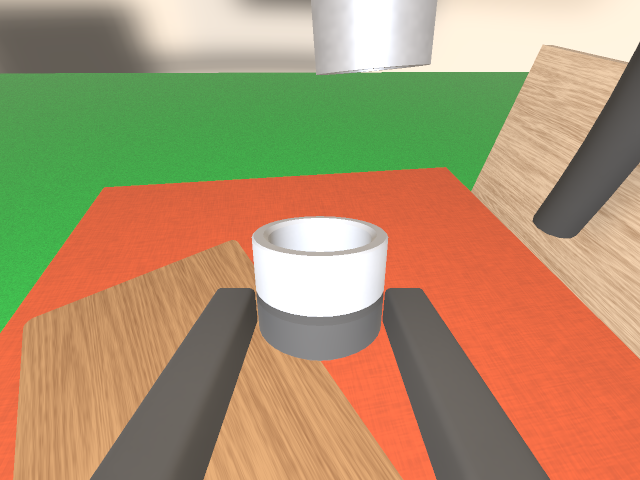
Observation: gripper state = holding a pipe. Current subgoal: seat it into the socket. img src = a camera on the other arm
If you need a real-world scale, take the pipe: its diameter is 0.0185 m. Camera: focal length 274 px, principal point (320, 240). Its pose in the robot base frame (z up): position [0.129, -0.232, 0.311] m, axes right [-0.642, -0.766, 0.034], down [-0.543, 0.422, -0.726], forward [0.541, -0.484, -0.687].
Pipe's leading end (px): (371, 70)
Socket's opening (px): (320, 231)
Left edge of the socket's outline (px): (269, 230)
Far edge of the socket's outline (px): (323, 218)
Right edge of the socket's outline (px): (371, 232)
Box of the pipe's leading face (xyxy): [316, 64, 430, 75]
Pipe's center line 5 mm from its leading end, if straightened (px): (373, 34)
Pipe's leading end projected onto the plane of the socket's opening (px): (362, 240)
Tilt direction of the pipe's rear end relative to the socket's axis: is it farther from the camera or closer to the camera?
Closer
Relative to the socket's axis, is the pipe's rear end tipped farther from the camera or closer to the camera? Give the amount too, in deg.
Closer, 11.4°
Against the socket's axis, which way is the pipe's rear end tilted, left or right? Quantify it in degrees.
Left, 3.5°
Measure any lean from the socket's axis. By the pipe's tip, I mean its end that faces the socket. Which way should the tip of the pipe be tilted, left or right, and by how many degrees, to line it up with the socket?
Left, 3.5 degrees
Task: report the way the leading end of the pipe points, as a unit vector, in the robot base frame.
[-0.25, 0.07, -0.97]
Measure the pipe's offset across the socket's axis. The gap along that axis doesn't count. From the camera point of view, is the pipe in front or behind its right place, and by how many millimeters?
In front, 5 mm
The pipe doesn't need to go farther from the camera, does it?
Yes, it does.
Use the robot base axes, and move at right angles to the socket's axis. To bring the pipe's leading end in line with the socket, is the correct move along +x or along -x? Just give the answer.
+x
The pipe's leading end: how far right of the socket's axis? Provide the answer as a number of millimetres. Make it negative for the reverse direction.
+9
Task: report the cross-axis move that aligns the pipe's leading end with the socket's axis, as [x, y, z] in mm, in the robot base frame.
[9.7, 2.9, -2.8]
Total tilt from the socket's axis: 11.9°
